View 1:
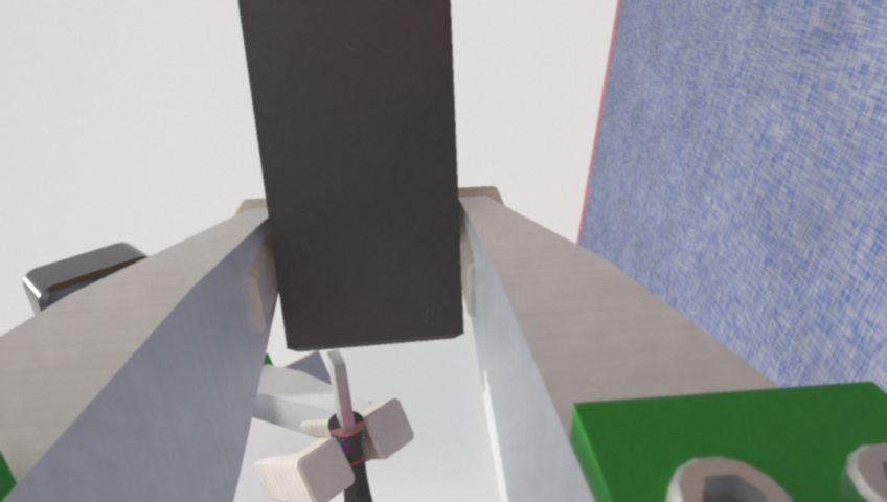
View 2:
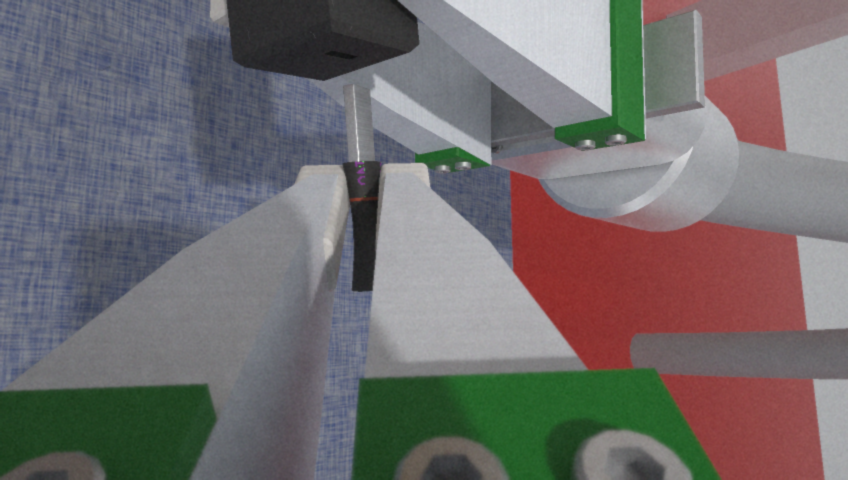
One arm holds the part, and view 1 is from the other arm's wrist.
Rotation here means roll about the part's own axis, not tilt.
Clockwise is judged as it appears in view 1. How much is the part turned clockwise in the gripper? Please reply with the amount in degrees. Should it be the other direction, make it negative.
24

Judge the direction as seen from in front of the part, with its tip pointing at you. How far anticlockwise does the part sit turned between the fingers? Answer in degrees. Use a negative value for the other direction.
-24

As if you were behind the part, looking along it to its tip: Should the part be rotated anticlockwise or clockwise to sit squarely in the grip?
Clockwise

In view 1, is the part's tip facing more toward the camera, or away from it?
Toward
